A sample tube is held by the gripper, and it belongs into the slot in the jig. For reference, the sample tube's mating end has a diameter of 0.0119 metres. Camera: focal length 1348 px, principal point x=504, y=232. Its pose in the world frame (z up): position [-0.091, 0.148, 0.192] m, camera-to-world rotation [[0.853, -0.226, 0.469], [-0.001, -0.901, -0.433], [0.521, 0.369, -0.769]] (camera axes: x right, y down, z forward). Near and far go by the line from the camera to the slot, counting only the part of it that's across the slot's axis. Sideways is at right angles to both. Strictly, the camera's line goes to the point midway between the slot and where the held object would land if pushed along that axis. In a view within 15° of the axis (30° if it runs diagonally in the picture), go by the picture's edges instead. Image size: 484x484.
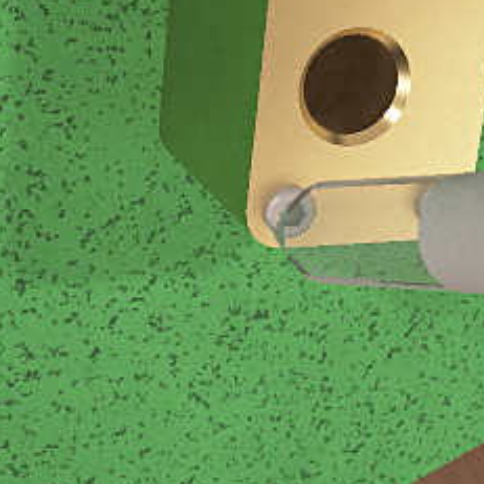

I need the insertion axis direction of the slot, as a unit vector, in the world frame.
[0.00, 0.00, -1.00]

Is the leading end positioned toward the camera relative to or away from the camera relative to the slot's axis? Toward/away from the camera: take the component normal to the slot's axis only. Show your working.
Leading end at x=284, y=232, slot at x=355, y=87
Gap along the axis ≈ 10.1 mm
Pushed straight in, it lands at x=252, y=203
Its miss has a component of 8.6 px toward the camera
Scale that way ≈ 6.81 px/mm
Offset = 8.6 / 6.81 = 1.3 mm
Answer: toward

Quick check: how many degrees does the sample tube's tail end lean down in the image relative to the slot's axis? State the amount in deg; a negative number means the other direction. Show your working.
Leading end at x=284, y=232
30 mm back along its center line: x=425, y=232
If it were straight, that would be at x=397, y=338
The difference has a component of 100.9 px up in the image
At about 9.62 px/mm, that's 100.9 / 9.62 = 10.5 mm
Its tail end leans asin(10.5 / 30) = 20° that way, so its leading end points down in the image
Answer: -20

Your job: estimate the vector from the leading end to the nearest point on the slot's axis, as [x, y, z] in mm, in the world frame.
[15.2, 12.7, 0.0]

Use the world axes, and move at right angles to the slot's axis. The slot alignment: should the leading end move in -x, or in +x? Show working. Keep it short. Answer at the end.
Move down in the image ≈ -19.7 mm, along [-0.72, -0.69, 0.00]
Move away from the camera ≈ 1.3 mm, along [0.69, -0.72, 0.00]
x: -19.7 × -0.72 + 1.3 × 0.69 = 15.1 mm
Answer: +x

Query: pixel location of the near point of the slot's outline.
x=320, y=57

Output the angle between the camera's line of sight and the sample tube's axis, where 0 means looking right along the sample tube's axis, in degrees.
29 degrees

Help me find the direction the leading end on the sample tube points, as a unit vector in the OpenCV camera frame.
[-0.62, 0.00, 0.79]

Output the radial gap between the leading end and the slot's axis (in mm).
19.8 mm
